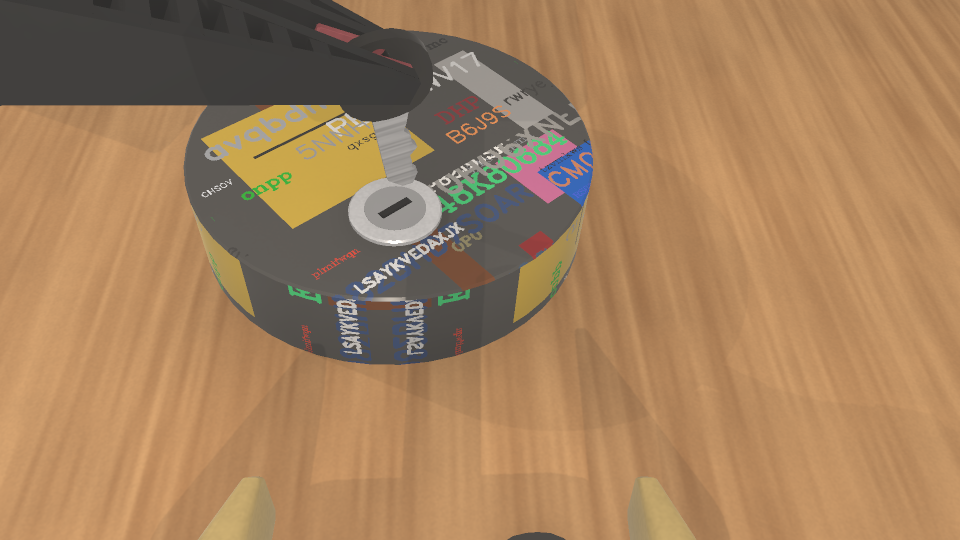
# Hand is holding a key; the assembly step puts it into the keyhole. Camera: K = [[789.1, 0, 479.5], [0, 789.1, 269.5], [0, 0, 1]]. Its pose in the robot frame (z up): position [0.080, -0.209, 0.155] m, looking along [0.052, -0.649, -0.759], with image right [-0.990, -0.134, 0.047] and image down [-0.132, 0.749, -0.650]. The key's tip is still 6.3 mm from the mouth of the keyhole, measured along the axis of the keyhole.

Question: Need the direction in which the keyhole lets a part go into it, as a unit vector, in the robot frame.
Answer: [0.00, 0.00, -1.00]

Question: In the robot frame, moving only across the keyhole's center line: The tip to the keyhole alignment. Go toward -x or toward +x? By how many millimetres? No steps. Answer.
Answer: +x, 2.3 mm

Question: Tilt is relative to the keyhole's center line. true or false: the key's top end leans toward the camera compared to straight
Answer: true

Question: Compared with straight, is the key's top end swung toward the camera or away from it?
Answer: The top end is swung toward the camera.

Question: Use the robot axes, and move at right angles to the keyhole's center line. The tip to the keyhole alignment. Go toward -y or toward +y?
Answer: +y

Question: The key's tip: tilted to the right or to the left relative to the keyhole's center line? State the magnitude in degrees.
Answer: Right, 7°

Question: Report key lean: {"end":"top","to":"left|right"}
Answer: {"end":"top","to":"left"}

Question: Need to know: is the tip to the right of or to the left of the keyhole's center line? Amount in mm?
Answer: Right, 2.8 mm

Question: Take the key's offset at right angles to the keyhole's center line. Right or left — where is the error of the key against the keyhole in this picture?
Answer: Right

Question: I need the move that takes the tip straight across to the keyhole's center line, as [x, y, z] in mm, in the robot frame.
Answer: [2.3, 2.6, 0.0]

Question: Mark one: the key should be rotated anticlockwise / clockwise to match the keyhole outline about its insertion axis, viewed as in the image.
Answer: anticlockwise

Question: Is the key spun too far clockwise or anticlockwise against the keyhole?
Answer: clockwise

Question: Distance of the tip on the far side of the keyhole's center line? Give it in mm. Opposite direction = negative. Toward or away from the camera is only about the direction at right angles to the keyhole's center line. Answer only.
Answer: 2.0

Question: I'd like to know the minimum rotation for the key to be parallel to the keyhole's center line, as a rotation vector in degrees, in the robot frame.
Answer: [7, -6, 0]

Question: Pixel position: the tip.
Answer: (406, 181)

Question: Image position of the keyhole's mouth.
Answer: (395, 207)

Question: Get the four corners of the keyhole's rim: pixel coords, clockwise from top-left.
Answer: (377, 213), (406, 196), (412, 201), (383, 218)

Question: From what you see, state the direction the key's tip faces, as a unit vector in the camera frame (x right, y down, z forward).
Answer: [0.07, 0.56, 0.82]

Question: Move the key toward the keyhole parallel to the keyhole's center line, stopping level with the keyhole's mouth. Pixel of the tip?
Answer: (407, 201)

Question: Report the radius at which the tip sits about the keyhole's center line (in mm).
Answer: 3.5 mm
